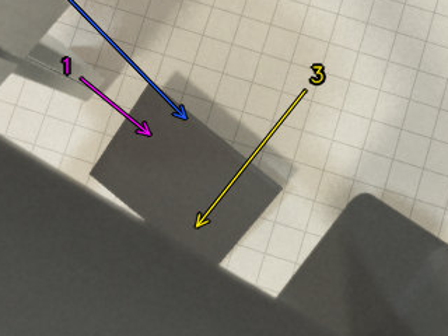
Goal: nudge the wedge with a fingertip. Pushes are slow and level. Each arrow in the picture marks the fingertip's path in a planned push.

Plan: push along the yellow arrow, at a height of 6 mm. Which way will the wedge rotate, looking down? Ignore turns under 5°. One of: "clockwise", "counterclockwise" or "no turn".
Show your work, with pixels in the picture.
The push goes from (305, 90) to (196, 226).
In the picture, it goes mostly down.
The center of mass is at (192, 168).
The push's line passes right of the center of mass.
Pushing down, right of the center of mass, turns it clockwise.
Answer: clockwise
